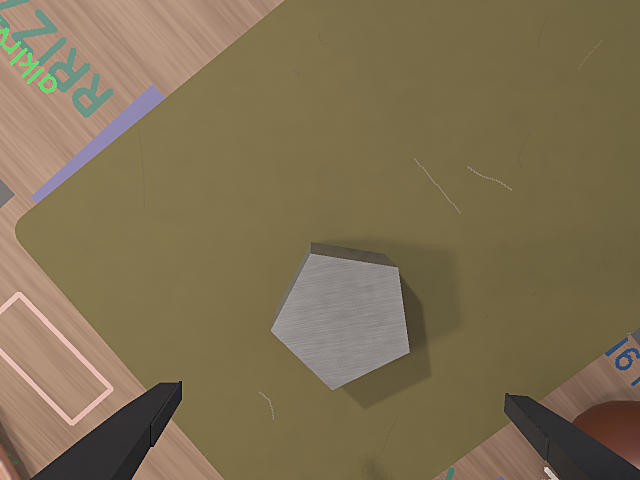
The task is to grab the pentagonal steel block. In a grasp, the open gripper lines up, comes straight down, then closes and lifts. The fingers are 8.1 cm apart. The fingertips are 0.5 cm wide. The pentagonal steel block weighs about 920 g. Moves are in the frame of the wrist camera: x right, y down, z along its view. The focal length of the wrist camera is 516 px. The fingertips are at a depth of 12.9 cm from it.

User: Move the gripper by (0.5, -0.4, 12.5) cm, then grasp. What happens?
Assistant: It's held firmly, and lifts cleanly.

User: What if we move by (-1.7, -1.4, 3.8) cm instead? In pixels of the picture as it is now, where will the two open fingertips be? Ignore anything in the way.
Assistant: (159, 312) and (410, 322)
